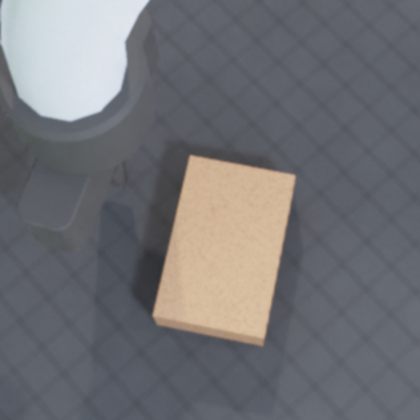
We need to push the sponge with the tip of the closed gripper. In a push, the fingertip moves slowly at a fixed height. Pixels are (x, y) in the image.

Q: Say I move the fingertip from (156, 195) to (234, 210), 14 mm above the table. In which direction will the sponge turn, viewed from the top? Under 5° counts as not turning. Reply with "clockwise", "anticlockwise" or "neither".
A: clockwise
